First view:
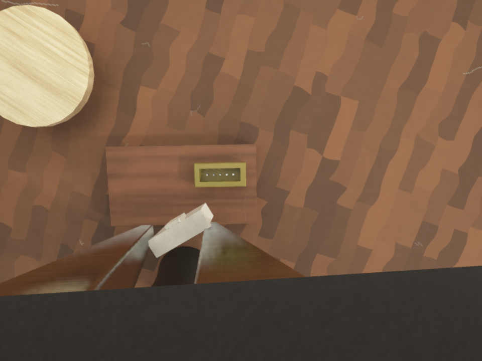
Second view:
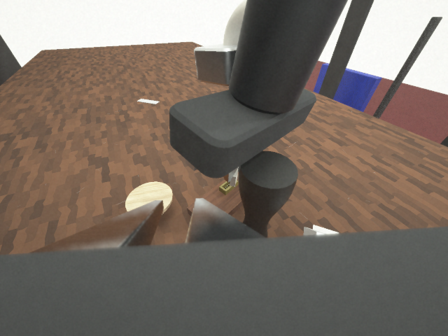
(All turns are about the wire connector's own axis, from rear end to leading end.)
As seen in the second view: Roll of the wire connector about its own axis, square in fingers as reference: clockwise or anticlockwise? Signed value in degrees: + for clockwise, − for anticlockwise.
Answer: -29

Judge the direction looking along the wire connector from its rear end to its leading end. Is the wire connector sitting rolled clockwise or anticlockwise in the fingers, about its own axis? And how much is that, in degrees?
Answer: anticlockwise, 29°
